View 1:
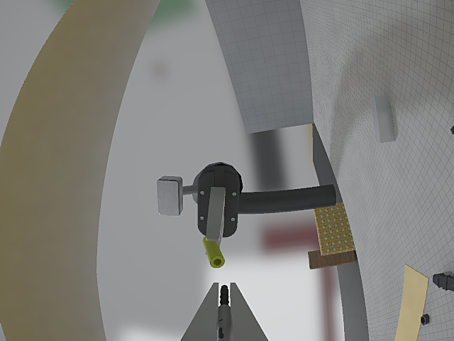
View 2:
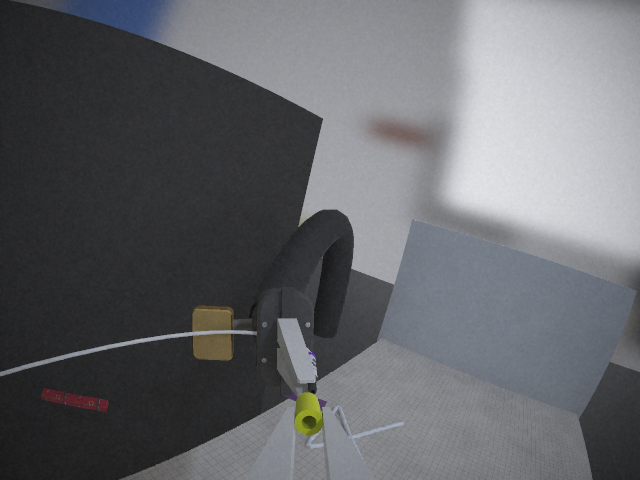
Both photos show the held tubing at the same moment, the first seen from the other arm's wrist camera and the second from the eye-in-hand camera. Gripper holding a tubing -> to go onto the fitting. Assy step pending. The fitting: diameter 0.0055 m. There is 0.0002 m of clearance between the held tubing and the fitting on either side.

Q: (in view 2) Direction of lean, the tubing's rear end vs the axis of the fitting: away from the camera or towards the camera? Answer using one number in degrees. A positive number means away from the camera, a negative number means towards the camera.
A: -13

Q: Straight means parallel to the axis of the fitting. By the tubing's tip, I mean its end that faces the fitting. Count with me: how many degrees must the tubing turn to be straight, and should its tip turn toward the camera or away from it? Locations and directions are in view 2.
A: 13 degrees, toward the camera.

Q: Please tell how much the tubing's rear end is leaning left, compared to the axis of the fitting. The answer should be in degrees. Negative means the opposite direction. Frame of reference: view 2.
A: -1

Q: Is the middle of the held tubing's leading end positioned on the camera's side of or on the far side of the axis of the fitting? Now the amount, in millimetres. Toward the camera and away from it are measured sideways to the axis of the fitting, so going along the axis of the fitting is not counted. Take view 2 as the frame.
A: 5.3 mm to the camera's side

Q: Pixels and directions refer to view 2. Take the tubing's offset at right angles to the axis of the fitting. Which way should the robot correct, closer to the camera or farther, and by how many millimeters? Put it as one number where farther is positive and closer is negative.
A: +5.3 mm

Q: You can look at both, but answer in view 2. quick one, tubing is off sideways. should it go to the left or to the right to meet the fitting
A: to the right
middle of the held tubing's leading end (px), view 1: (217, 262)
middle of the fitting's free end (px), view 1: (224, 287)
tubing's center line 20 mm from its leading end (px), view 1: (212, 249)
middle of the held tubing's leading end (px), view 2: (307, 402)
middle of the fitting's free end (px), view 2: (312, 391)
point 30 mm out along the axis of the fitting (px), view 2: (314, 416)
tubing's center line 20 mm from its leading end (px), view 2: (308, 412)
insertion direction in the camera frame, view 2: [-0.04, 0.05, 1.00]
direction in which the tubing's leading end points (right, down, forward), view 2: [-0.05, 0.28, 0.96]
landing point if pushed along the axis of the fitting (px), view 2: (306, 384)
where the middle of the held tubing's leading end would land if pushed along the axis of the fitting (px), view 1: (216, 283)

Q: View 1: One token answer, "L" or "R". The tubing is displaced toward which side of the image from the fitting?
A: L
